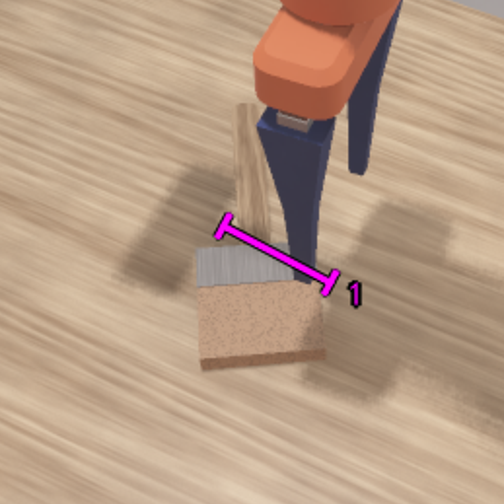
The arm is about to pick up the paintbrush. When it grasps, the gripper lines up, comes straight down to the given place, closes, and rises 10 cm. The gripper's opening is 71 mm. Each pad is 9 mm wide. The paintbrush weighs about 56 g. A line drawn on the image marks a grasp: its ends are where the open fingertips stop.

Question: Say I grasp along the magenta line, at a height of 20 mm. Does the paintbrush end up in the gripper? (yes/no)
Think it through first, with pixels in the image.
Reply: Open fingertips: [223, 226] and [330, 282]
Way in: clear.
Between the pads: nothing. They close 7 mm short of it.
Answer: no
